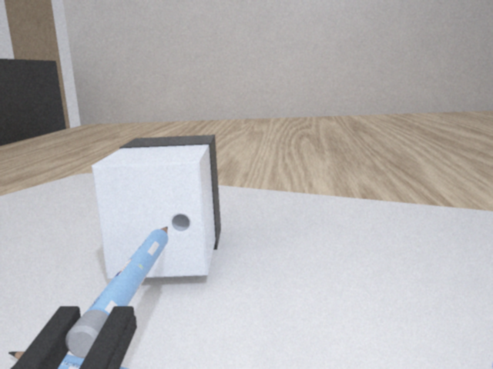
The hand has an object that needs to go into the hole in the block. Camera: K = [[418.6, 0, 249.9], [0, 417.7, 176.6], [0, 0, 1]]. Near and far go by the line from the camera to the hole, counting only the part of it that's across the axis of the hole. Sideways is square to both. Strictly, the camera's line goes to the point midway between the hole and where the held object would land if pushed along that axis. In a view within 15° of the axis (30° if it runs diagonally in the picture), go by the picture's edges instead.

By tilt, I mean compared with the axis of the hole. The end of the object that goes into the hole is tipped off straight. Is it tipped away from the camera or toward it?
away
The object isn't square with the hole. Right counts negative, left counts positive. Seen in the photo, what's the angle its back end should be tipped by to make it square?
-2°
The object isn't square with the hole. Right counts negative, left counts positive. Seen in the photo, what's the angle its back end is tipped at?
2°
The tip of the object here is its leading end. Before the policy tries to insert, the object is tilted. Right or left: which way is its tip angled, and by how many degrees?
Right, 2 degrees
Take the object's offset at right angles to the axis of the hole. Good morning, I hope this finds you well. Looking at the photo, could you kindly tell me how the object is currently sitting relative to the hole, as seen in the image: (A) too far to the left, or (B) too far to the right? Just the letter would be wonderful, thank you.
A
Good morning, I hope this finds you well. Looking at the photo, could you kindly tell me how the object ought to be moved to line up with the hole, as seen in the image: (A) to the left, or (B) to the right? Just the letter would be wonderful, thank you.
B
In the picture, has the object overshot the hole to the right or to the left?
It has overshot to the left.
